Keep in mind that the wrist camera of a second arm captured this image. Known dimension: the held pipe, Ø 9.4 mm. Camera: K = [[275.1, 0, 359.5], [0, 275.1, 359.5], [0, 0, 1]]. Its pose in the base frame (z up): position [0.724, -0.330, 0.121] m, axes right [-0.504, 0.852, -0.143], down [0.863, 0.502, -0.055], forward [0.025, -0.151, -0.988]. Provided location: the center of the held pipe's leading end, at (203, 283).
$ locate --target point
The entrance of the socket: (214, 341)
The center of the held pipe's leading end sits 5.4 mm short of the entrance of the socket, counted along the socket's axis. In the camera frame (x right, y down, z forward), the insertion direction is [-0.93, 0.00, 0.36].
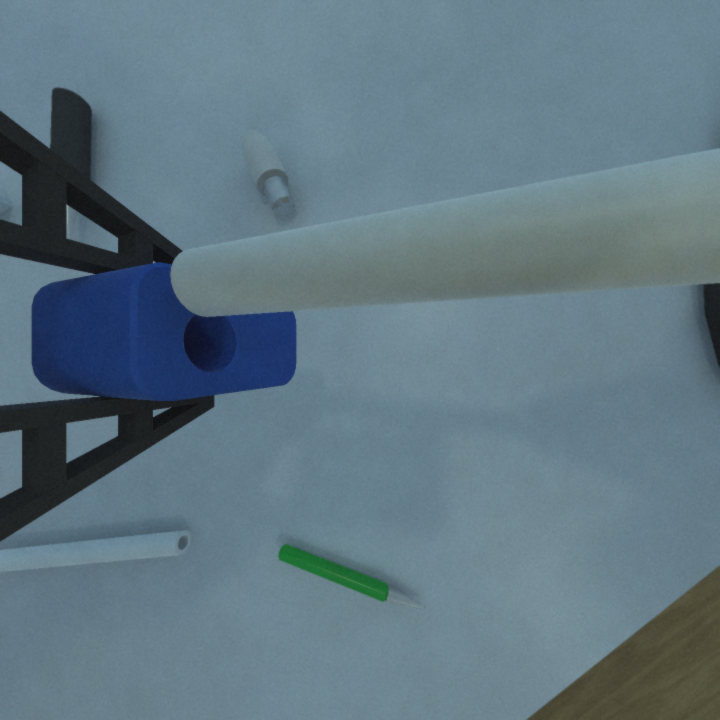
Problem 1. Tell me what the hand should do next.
Move the held pipe 9 mm down in the image and 5 mm away from the camera. Then guide it straight in.

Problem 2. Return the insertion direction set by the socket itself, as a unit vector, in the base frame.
[0.48, -0.85, -0.22]

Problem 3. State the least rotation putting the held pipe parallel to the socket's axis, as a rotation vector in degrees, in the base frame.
[0, 0, 0]

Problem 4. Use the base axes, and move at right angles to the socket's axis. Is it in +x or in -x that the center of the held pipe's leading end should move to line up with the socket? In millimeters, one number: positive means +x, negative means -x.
+6

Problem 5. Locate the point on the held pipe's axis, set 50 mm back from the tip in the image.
(659, 226)

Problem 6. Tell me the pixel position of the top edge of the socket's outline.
(208, 310)

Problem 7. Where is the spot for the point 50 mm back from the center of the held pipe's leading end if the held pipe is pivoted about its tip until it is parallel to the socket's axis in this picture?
(660, 221)

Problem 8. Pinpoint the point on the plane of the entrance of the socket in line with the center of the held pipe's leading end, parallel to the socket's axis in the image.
(177, 287)

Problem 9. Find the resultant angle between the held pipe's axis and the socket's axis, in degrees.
0°
